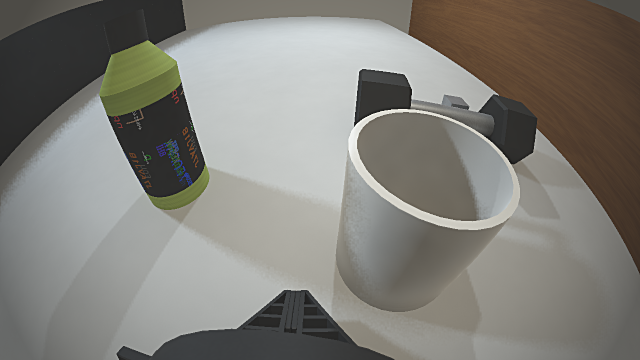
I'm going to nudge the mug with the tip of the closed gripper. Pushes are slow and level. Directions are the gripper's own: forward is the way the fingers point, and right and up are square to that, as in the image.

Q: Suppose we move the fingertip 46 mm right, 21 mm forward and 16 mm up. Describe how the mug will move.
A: It slides along with almost no turn.
